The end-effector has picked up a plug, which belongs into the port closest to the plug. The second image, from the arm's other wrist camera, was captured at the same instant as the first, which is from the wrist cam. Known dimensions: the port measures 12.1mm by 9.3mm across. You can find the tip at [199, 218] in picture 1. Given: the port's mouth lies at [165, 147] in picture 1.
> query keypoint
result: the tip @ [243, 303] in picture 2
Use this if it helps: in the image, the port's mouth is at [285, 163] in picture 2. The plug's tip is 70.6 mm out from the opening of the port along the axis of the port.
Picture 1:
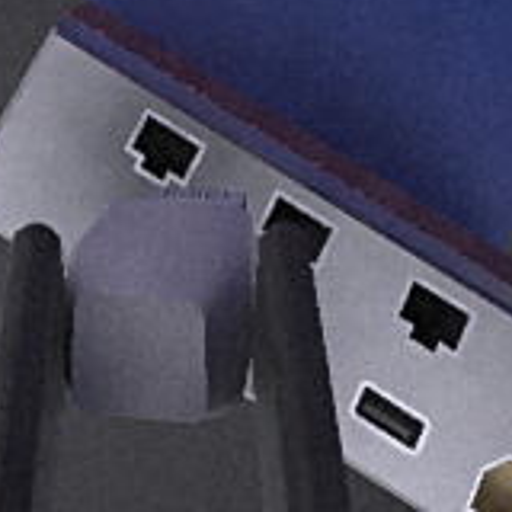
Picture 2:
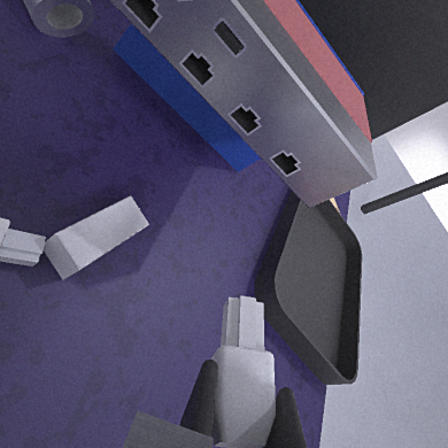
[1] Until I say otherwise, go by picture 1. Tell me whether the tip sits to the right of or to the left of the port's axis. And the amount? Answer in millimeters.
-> 4 mm right
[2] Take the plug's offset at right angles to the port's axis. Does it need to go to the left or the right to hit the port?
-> left
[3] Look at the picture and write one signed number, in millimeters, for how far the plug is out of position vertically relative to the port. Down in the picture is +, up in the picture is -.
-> -6 mm
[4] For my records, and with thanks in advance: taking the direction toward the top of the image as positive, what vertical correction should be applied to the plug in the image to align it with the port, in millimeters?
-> -6 mm
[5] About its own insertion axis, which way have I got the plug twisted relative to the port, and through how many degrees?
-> Counterclockwise, through 30.0 degrees.
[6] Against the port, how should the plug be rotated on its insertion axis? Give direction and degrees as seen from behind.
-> Clockwise 30.0°
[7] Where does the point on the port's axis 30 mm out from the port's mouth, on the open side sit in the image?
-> [166, 187]
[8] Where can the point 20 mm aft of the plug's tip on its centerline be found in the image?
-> [169, 284]
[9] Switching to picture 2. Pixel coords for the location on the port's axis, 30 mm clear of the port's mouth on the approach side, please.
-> [276, 207]
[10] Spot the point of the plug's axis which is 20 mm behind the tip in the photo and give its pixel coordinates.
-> [241, 375]
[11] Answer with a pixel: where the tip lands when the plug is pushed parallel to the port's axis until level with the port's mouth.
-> [273, 170]
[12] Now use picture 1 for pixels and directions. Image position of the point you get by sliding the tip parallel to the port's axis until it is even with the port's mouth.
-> [183, 112]
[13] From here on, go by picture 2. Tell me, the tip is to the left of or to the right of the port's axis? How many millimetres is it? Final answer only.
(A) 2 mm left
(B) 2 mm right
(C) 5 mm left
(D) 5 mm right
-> C
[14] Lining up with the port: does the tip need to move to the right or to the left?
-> Right
